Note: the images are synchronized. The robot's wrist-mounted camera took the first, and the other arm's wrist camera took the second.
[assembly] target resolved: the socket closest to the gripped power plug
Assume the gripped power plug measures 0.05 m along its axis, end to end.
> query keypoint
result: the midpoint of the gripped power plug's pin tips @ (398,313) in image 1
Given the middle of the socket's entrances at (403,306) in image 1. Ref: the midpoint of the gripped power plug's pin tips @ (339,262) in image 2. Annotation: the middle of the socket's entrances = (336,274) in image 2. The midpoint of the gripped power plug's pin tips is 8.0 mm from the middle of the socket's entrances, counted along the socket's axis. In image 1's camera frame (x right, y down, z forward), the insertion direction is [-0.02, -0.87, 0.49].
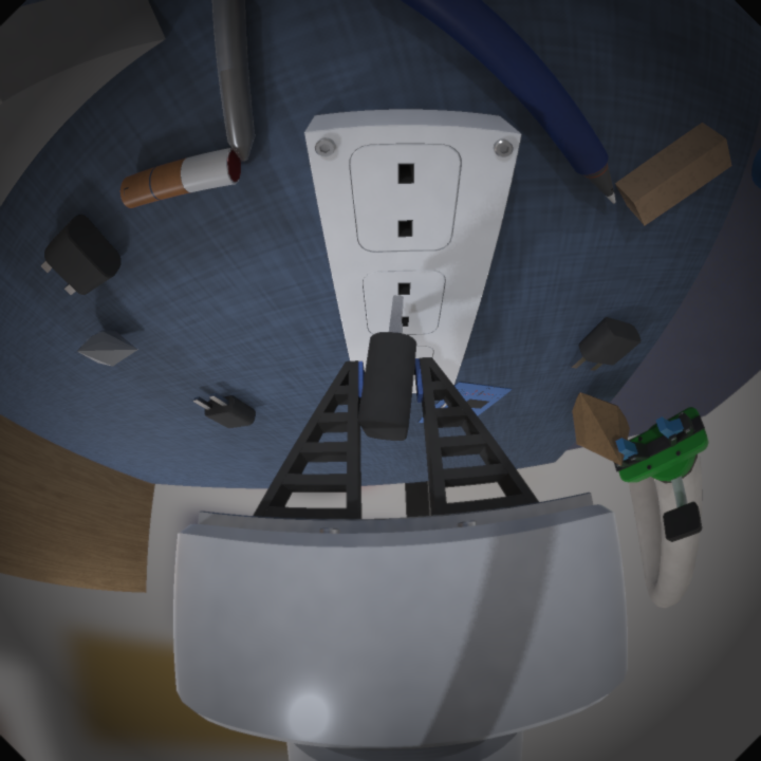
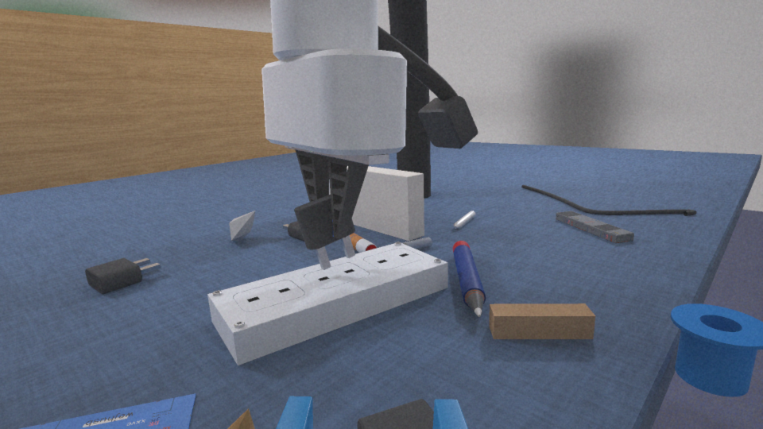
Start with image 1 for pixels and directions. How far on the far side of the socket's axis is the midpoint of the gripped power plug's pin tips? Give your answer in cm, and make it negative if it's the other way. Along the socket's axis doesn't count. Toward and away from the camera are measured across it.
-0.44
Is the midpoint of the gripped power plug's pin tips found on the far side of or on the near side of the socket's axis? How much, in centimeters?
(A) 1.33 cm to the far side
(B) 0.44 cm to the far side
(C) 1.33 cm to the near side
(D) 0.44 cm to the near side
D
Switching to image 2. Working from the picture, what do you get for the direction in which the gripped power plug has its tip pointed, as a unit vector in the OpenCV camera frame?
[0.27, 0.94, 0.22]
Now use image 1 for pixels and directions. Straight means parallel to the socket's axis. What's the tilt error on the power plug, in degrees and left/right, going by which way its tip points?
9.4° right
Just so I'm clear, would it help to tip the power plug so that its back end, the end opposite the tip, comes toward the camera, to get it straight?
Yes
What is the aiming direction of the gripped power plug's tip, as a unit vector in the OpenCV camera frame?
[0.12, -0.94, 0.32]
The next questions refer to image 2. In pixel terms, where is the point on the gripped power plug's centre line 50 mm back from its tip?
(319,200)
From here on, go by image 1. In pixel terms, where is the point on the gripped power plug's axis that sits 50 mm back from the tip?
(384,431)
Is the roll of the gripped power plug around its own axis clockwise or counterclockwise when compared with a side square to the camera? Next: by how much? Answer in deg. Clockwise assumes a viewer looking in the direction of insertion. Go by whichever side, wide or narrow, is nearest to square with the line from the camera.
counterclockwise, 3.2 deg
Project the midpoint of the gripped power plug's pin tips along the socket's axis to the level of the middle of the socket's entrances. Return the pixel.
(397,300)
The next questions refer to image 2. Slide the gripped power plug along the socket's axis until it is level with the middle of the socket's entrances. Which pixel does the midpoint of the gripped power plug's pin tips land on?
(339,272)
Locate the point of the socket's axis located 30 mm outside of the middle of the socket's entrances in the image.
(333,237)
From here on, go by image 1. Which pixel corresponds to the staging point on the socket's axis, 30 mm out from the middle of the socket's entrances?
(408,362)
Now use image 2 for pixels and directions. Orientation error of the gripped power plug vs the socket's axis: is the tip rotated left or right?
right
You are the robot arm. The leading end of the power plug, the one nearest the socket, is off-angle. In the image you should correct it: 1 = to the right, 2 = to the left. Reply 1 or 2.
2
